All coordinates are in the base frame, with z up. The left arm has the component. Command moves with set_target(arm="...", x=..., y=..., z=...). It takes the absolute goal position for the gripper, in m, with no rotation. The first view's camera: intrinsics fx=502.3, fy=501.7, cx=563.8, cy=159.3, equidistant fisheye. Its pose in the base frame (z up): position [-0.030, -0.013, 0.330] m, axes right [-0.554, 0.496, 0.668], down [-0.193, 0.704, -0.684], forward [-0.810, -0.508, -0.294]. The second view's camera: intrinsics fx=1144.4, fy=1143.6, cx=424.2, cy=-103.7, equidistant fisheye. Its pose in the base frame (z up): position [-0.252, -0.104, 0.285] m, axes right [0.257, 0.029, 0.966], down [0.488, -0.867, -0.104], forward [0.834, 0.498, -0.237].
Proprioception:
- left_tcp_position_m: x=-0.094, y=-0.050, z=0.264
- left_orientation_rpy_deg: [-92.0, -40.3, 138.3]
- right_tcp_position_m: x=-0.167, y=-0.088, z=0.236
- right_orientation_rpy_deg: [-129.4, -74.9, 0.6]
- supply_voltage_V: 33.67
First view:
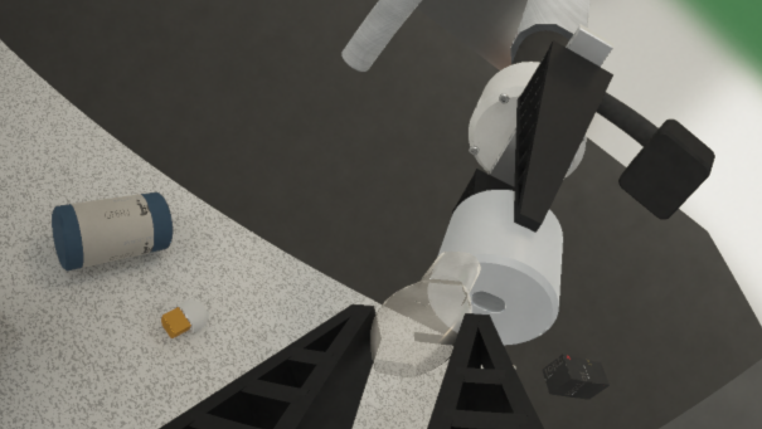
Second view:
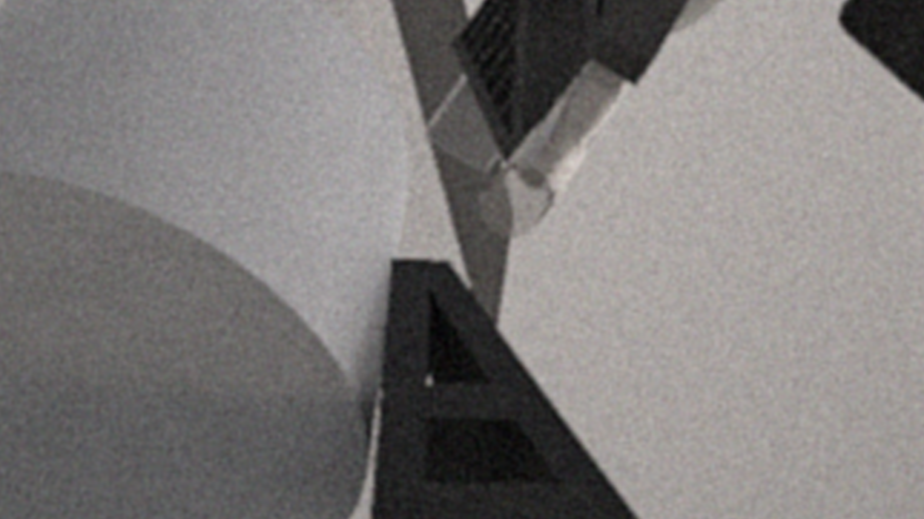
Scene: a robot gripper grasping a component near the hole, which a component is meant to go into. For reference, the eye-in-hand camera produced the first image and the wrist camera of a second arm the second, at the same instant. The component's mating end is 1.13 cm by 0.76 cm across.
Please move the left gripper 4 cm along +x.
set_target(arm="left", x=-0.054, y=-0.050, z=0.264)
